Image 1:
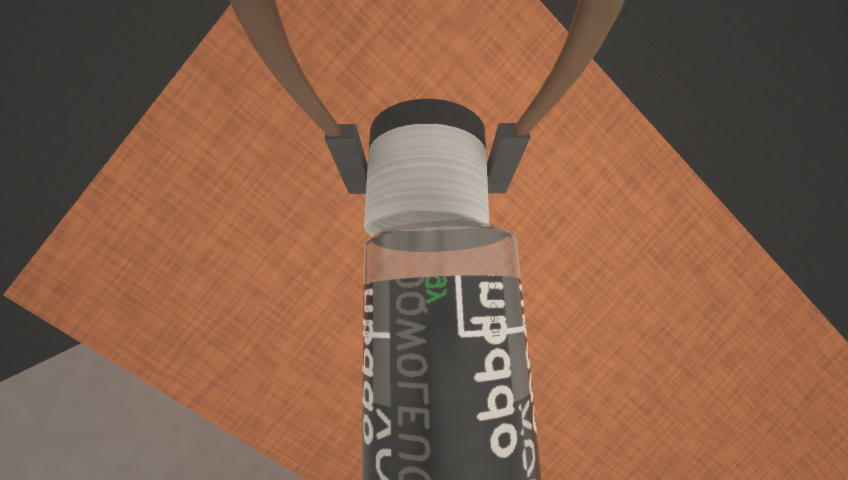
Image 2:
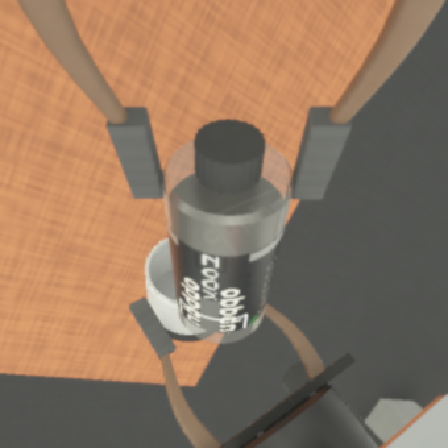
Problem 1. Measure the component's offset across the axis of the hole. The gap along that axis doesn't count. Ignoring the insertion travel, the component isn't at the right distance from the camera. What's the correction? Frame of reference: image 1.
Move it farther from the camera.
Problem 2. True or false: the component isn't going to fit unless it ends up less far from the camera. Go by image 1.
False
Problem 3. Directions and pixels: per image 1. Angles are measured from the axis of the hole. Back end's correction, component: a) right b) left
b
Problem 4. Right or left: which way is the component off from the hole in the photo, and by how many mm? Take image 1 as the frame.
Right, 4.3 mm
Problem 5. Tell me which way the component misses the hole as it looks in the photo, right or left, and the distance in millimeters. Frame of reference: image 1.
Right, 4.3 millimeters
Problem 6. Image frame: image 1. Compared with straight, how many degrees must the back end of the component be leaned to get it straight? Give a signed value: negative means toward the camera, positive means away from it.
-2.0°
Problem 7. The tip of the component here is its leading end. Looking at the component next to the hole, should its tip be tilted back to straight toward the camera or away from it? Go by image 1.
Its tip should be tilted back away from the camera.
